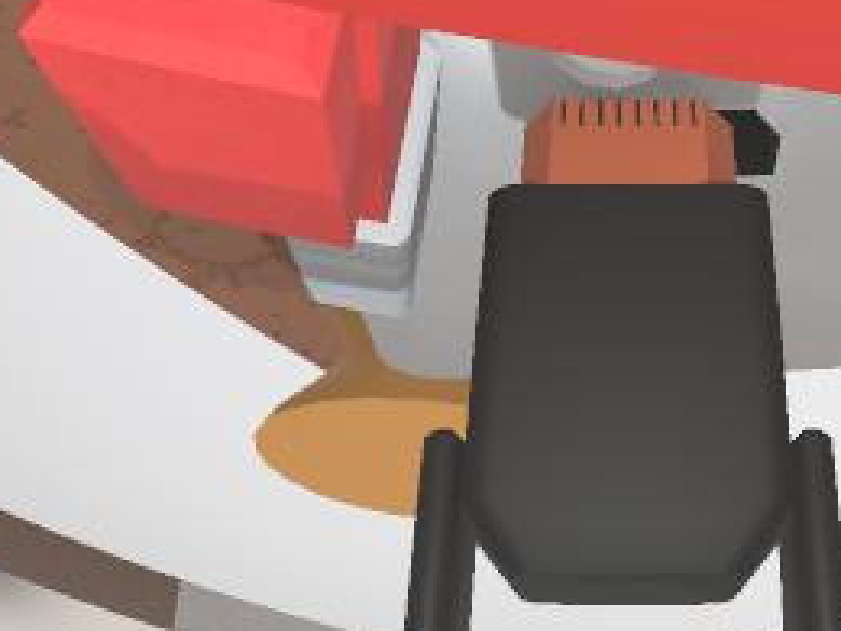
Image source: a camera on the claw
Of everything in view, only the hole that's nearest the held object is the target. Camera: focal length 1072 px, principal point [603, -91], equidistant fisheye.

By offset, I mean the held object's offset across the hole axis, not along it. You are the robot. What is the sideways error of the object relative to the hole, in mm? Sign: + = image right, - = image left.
-5.9 mm
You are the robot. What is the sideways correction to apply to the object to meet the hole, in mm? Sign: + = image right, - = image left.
+5.9 mm
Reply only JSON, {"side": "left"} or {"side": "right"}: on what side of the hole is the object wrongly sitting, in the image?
{"side": "left"}
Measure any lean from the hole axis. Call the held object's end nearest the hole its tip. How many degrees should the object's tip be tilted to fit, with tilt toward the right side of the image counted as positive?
-2°
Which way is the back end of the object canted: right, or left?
It's canted left.
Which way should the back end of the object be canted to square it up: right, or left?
It should be canted right.
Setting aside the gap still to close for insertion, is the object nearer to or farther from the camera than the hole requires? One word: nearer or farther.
nearer
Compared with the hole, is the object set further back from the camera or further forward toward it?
Further forward
